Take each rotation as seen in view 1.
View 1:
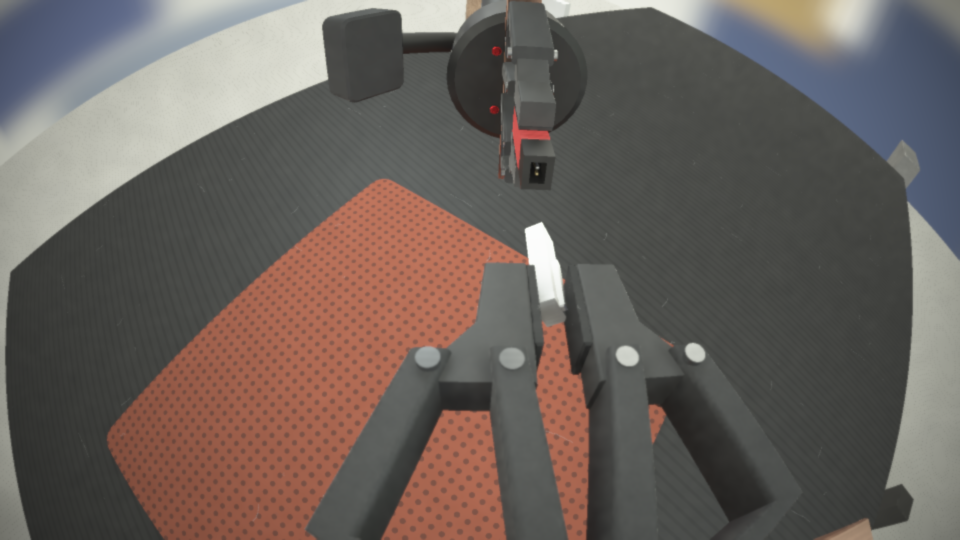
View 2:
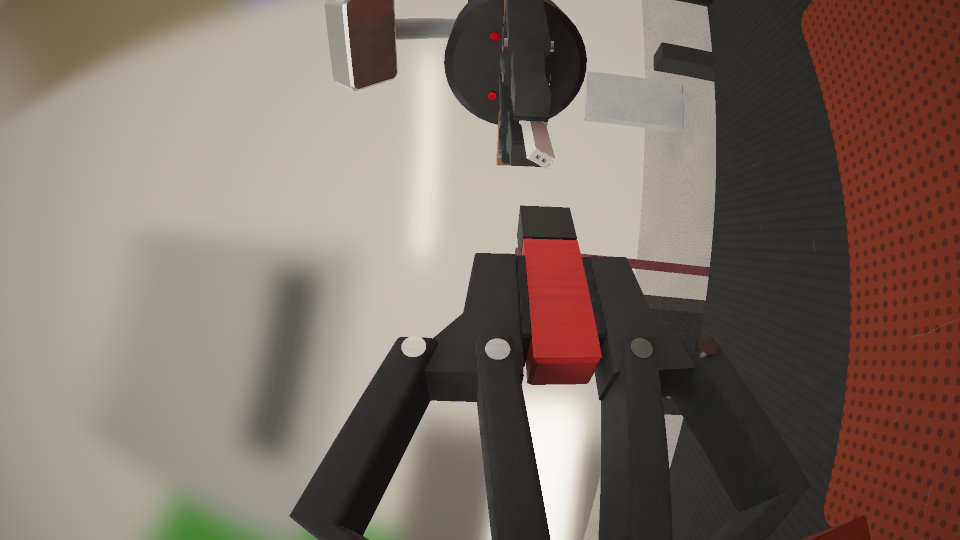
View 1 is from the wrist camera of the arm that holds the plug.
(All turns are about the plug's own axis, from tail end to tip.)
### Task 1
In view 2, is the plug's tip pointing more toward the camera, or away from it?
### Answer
Toward
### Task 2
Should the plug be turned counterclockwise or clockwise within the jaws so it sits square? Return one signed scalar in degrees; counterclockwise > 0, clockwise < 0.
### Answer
-29
